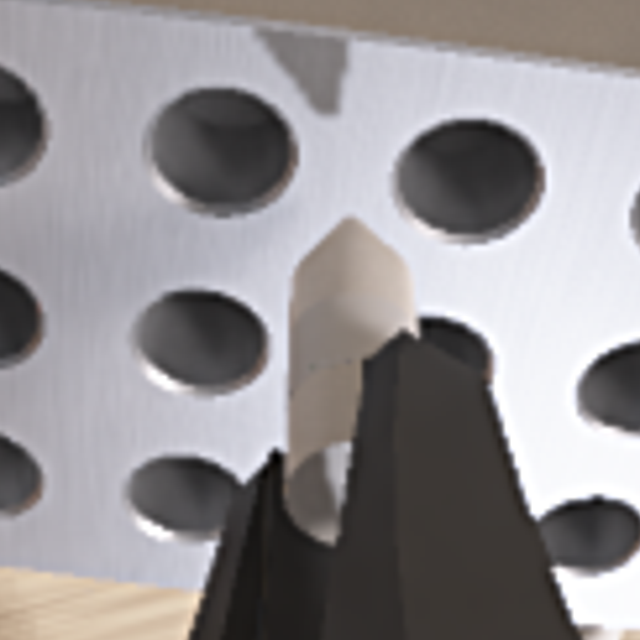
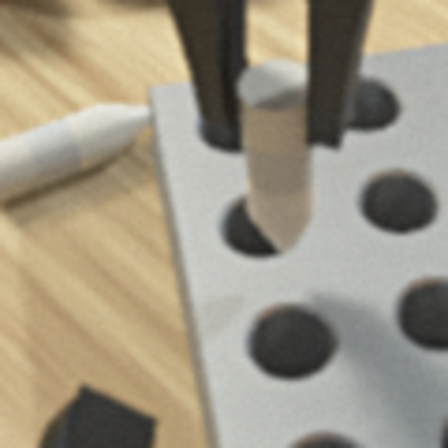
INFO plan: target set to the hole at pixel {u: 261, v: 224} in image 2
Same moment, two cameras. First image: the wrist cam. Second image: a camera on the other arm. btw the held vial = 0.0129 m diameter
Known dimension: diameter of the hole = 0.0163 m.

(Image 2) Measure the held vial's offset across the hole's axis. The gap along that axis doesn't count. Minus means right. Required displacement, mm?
5 mm

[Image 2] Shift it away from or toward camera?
Away

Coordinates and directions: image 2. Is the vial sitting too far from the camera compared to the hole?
No

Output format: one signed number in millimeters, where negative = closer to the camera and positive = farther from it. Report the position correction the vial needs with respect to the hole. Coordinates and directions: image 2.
13

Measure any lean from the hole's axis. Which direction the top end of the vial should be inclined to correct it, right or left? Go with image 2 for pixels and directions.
It should be inclined to the right.
